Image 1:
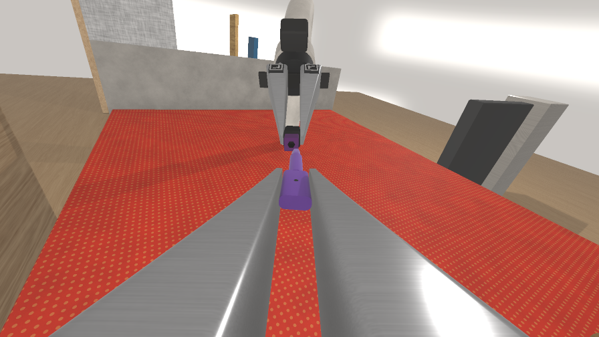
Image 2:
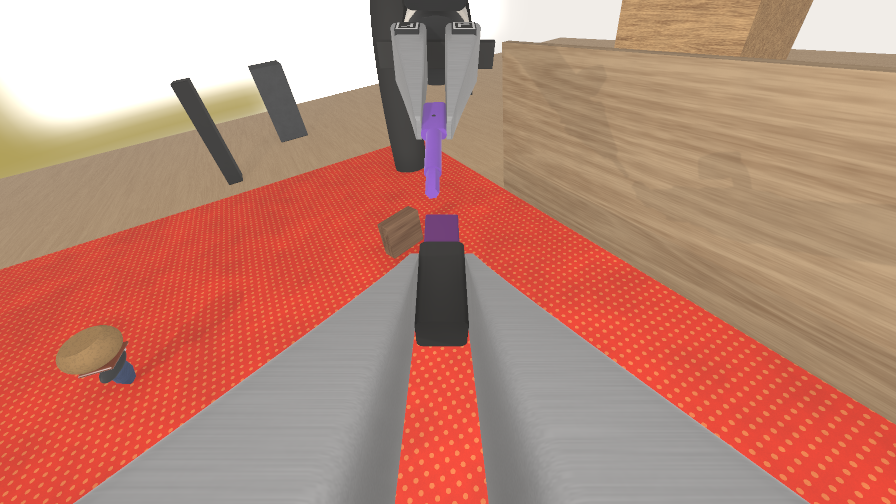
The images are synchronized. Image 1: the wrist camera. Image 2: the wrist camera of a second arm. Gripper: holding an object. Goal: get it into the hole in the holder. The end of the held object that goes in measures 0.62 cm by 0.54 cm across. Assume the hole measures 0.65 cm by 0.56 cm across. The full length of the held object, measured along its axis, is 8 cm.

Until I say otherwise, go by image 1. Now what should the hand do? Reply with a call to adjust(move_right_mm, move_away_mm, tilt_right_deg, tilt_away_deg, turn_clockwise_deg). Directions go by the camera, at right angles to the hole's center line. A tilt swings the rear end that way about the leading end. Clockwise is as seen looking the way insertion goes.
adjust(-4.2, -0.1, 0, 2, -4)
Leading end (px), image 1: [296, 152]
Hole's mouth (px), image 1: [291, 144]
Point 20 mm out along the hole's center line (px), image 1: [290, 151]
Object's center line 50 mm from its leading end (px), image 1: [295, 176]
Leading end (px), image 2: [432, 193]
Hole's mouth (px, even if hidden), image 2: [441, 225]
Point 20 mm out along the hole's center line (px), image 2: [441, 193]
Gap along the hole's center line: 2.0 cm
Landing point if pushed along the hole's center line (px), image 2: [431, 225]
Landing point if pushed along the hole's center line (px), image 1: [296, 145]
